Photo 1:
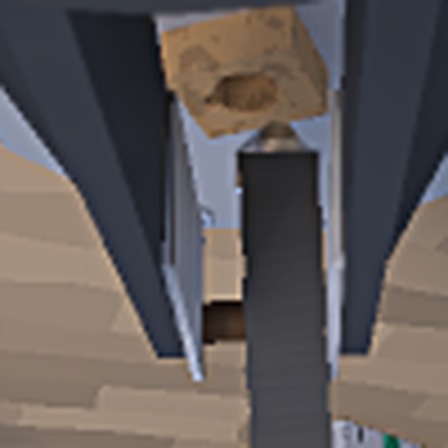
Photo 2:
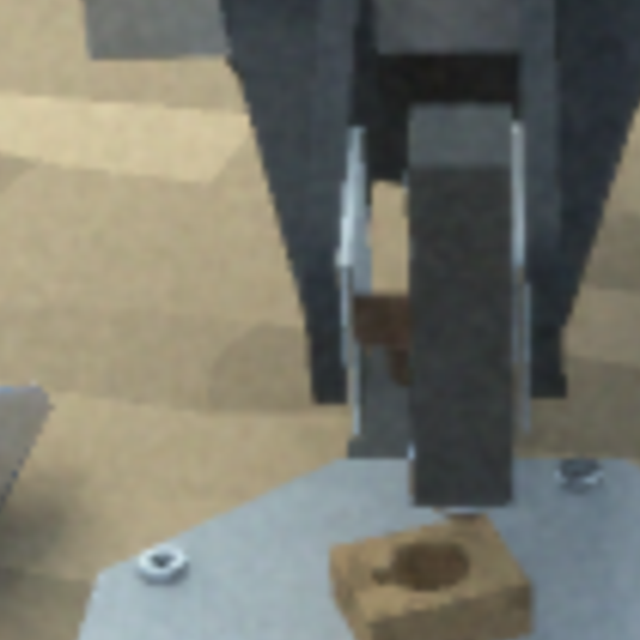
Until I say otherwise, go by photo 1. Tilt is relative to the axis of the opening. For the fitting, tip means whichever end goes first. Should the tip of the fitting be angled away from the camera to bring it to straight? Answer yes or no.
yes
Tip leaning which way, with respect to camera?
Toward the camera.
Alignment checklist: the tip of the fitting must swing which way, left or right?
right
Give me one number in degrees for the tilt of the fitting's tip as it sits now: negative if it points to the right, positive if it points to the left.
+2°
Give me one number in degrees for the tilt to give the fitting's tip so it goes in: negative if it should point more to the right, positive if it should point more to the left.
-2°
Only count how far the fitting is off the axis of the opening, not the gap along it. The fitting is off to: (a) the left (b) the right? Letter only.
b
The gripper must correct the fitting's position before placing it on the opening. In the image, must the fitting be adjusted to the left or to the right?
To the left
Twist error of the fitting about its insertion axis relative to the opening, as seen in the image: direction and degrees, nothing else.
clockwise 19°
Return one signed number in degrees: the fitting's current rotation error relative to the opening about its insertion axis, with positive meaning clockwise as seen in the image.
19
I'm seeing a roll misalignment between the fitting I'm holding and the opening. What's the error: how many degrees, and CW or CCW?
19° CW
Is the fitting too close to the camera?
Yes.
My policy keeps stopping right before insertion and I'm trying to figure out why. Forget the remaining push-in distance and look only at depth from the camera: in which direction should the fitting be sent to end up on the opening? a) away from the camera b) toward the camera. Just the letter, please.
a
